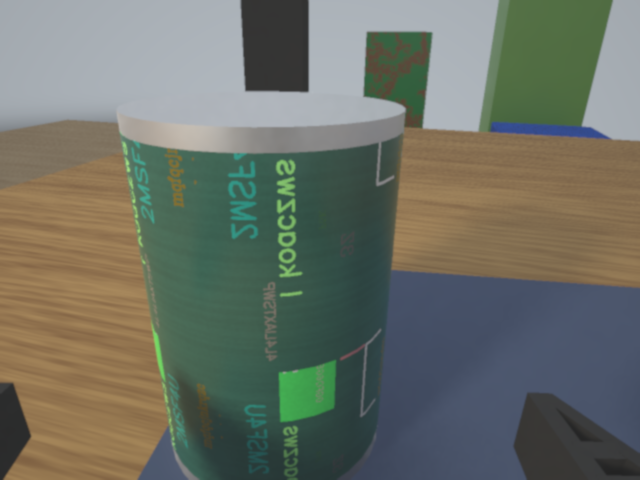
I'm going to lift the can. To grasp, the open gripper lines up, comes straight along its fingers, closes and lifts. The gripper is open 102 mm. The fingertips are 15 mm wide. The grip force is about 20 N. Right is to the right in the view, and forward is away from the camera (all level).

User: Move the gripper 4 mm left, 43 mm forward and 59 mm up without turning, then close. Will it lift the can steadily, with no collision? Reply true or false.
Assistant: true
